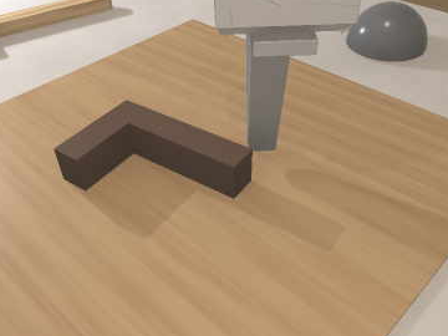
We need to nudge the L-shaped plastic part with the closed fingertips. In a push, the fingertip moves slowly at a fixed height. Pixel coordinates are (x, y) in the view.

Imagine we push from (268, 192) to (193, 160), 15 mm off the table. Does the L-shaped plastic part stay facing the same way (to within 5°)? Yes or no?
Yes

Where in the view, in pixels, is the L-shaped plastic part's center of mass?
(152, 147)

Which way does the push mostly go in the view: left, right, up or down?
left
